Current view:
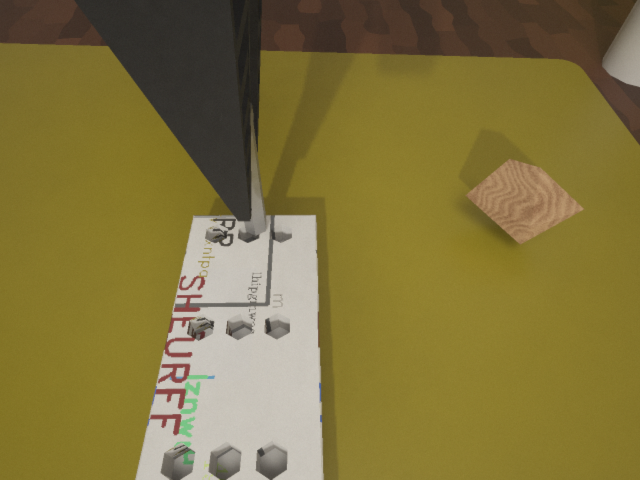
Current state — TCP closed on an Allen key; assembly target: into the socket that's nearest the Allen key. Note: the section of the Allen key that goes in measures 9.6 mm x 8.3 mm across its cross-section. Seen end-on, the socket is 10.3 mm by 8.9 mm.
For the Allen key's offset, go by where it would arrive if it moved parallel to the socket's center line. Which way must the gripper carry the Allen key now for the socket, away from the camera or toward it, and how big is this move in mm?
Toward the camera, 2.3 mm.
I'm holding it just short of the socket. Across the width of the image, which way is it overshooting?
To the right.
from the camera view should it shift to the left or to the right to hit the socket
to the left
